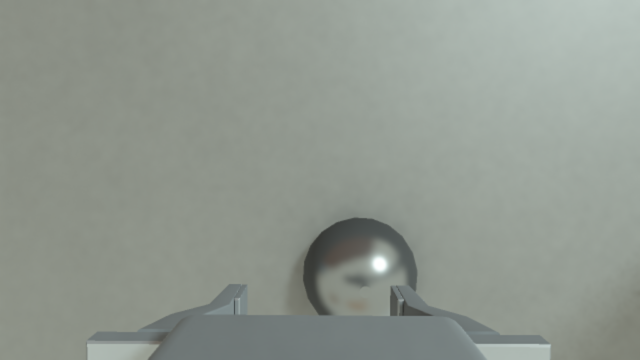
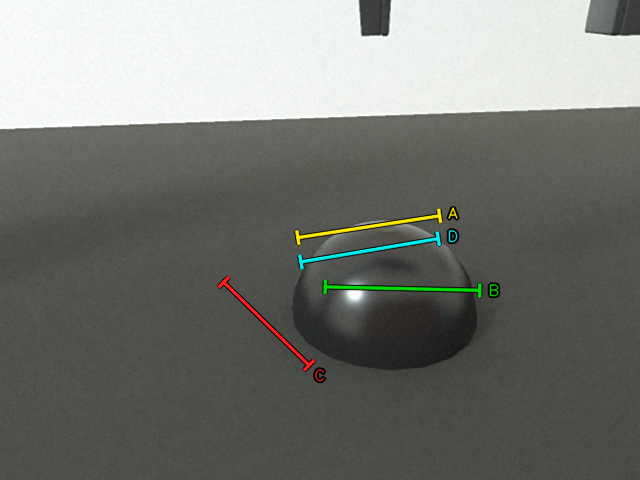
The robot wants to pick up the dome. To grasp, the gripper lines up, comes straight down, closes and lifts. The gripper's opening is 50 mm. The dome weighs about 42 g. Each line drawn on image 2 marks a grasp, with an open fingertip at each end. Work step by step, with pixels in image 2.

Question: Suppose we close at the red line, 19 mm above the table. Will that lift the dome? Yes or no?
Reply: Open fingertips: (223, 282) and (309, 365)
Way in: clear.
Between the pads: nothing. They close 16 mm to the side of it.
Answer: No
